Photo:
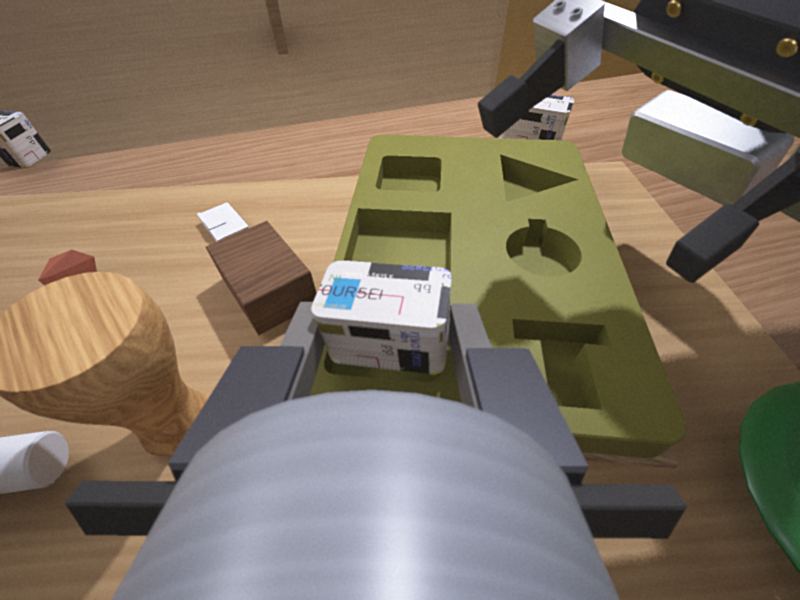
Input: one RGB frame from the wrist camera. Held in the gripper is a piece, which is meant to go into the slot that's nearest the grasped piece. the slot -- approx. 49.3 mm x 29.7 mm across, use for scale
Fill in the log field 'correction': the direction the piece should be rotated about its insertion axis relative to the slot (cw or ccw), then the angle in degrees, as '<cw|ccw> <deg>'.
ccw 5
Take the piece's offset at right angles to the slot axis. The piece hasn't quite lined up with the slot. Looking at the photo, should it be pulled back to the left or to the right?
It should be pulled back to the left.
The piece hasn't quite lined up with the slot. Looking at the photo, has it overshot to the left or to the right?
It has overshot to the right.
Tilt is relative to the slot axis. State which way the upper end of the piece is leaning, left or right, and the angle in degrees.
Left, 3 degrees
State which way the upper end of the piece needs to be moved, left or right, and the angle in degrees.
Right, 3 degrees
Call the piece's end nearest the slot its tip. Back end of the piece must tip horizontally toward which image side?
Right
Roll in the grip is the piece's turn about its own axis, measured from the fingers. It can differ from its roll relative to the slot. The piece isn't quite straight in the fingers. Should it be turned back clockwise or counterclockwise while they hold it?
It should be turned back counterclockwise, 10 degrees.
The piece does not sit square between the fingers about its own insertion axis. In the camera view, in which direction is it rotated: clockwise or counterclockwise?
Clockwise
